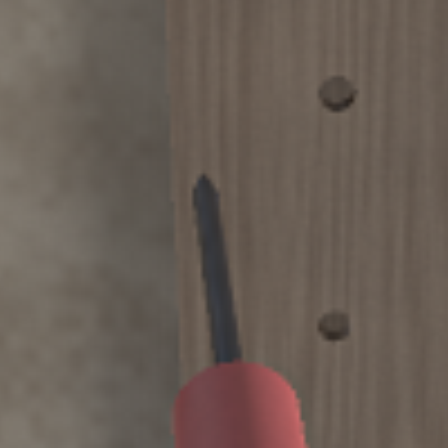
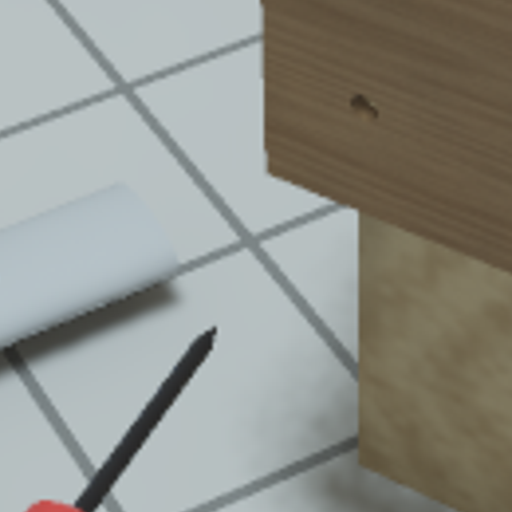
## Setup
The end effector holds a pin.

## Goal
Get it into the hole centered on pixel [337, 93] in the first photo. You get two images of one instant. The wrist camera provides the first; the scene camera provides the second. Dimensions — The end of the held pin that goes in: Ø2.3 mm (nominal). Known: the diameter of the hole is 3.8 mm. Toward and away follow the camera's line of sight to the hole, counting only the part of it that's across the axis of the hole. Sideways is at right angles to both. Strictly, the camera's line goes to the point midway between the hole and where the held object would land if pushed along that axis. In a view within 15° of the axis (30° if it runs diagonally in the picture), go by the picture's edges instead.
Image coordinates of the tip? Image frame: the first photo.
(202, 174)
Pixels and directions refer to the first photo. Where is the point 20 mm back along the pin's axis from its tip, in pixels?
(219, 294)
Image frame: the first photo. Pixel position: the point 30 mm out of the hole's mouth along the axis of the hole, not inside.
(348, 211)
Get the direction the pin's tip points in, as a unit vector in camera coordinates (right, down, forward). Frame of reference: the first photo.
[-0.10, -0.65, 0.75]
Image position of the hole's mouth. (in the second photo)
(364, 108)
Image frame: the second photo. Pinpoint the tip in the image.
(216, 326)
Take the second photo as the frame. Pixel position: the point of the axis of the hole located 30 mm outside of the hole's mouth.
(232, 260)
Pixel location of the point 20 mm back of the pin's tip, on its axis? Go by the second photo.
(136, 435)
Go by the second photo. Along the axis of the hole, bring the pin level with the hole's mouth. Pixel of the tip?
(341, 179)
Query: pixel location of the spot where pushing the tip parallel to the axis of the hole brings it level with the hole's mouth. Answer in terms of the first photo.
(209, 64)
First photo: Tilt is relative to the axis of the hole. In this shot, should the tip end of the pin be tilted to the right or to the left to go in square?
It should be tilted to the right.
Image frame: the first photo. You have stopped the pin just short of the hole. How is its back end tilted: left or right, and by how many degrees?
Right, 5°
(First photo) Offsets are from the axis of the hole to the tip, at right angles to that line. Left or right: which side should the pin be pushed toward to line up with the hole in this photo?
right
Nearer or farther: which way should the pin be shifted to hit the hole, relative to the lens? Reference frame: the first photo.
Farther
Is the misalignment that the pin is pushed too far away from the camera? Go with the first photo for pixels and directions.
No
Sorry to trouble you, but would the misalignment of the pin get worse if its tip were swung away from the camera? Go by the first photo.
No
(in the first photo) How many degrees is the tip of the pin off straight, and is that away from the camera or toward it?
6°, toward the camera
